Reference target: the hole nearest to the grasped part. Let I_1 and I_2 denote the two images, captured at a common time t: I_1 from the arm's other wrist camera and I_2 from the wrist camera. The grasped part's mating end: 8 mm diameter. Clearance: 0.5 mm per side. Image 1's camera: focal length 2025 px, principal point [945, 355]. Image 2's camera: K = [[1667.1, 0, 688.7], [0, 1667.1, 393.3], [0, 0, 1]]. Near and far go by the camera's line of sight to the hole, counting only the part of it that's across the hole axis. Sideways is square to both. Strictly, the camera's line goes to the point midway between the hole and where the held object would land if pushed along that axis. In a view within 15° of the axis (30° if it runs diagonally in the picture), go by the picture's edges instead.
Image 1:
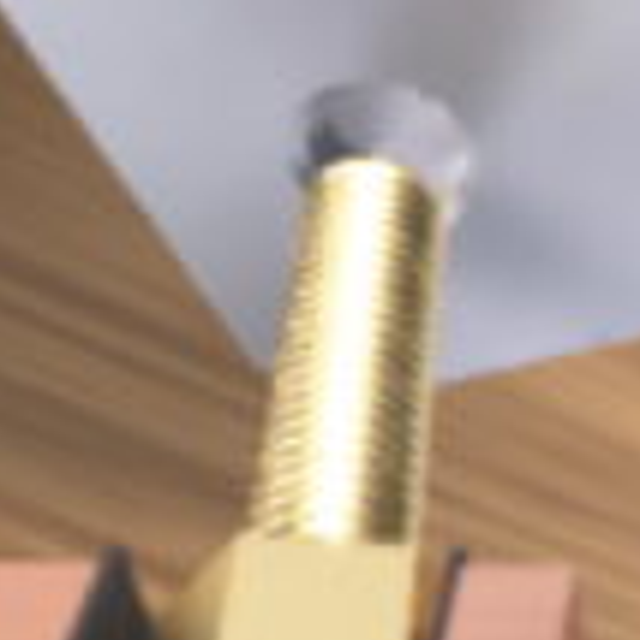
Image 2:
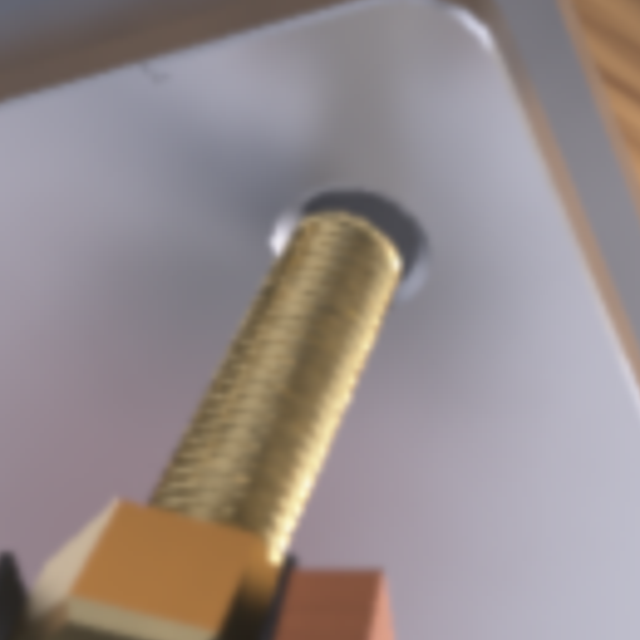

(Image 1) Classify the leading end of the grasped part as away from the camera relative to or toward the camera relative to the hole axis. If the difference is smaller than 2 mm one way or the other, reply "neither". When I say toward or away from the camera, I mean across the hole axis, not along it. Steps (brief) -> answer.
Image 1: tip at [376, 212], hole at [383, 160]
Image 2: tip at [343, 259], hole at [352, 250]
Let g be the gap along the axis, d the offset away from image 1's camera, and s the offset to the right in image 1
s ≈ 0.6 mm
In image 1 it looks 2.9 mm out along the axis: 0.63 g + 0.78 d = 2.9
In image 2 it looks 0.7 mm out along the axis: 0.59 g - 0.8 d - 0.07 s = 0.7
Solving: g = 3.0 mm, d = 1.3 mm
Final answer: neither
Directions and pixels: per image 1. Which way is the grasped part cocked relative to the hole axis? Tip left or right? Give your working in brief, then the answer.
Tip at [376, 212]
30 mm back along its center line: [322, 616]
If it were straight, that would be at [241, 621]
The difference has a component of 75.3 px right
At about 23.14 px/mm, that's 75.3 / 23.14 = 3.3 mm
Its rear end leans asin(3.3 / 30) = 6° that way, so its tip points left
Final answer: Left
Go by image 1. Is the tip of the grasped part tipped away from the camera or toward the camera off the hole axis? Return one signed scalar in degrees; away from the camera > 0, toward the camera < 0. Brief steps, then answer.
If it were straight, the grasped part would be seen about 40° from end-on
It's seen about 38° from end-on
Its rear end leans 40 - 38 = 2° toward the camera, so its tip points away from the camera
Final answer: 2
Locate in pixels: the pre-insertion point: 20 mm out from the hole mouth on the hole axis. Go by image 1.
[301, 400]
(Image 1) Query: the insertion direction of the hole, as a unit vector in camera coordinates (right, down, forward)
[-0.01, -0.67, 0.74]
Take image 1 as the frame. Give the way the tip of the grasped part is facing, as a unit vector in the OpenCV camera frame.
[-0.13, -0.66, 0.74]
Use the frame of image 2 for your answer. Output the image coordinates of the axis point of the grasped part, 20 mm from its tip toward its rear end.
[249, 456]
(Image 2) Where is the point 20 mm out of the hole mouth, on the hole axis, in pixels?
[302, 440]
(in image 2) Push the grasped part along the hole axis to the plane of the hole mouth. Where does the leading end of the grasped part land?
[350, 233]
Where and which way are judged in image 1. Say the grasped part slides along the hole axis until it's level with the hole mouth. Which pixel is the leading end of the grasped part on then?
[387, 179]
